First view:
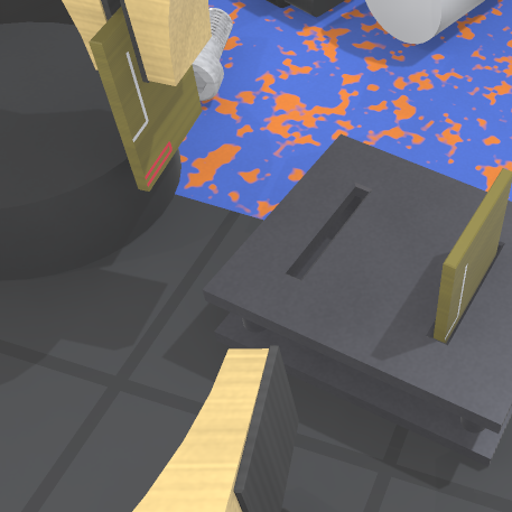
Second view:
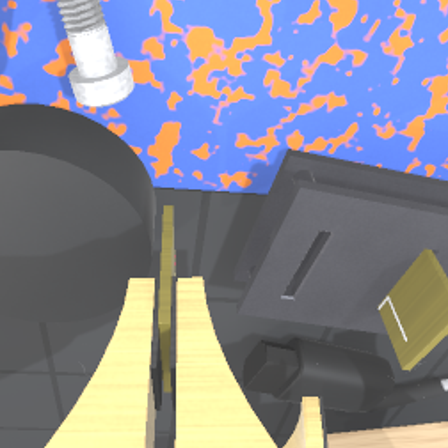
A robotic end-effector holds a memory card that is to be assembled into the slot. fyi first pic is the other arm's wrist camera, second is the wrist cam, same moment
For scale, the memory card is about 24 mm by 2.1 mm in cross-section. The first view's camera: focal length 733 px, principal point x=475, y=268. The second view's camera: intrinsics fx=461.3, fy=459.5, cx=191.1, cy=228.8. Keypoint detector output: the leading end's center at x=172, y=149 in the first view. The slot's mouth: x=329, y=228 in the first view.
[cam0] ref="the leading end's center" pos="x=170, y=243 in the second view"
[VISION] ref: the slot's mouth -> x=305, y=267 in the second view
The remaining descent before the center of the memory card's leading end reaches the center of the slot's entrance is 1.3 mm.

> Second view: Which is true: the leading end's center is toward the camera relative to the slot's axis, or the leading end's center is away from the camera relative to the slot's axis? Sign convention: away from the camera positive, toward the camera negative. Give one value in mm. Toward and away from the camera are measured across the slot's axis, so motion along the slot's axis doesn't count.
-16
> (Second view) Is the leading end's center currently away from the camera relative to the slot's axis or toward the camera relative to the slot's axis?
Toward
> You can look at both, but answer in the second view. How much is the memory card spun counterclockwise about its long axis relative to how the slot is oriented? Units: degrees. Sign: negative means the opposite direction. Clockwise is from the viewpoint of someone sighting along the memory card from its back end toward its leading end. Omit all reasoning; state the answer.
14
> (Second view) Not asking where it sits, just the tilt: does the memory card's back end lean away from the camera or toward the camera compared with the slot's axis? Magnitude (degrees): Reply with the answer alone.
0 degrees
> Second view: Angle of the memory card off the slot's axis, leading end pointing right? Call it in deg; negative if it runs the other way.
0
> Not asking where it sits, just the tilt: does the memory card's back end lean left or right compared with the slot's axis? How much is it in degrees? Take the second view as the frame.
0 degrees
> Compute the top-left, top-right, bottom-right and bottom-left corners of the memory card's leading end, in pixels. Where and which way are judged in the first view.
x=192, y=109, x=202, y=112, x=149, y=192, x=138, y=190
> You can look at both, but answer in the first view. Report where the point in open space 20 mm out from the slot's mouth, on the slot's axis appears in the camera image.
x=325, y=148
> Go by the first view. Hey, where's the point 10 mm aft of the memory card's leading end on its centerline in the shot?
x=161, y=108
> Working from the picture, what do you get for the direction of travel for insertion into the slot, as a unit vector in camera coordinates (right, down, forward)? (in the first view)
[-0.12, 0.62, 0.77]
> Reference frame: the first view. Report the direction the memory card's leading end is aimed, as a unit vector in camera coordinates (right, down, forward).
[-0.12, 0.62, 0.77]
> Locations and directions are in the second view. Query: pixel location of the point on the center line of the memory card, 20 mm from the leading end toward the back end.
x=168, y=310
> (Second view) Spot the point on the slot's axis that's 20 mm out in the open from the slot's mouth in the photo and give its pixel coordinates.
x=323, y=332
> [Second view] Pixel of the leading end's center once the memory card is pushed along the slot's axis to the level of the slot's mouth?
x=170, y=239
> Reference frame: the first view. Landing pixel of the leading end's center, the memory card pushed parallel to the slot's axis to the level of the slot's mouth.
x=173, y=153
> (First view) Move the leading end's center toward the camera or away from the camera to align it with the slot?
Toward
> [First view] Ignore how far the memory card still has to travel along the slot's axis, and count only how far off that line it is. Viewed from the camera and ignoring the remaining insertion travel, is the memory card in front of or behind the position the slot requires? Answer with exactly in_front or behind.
behind
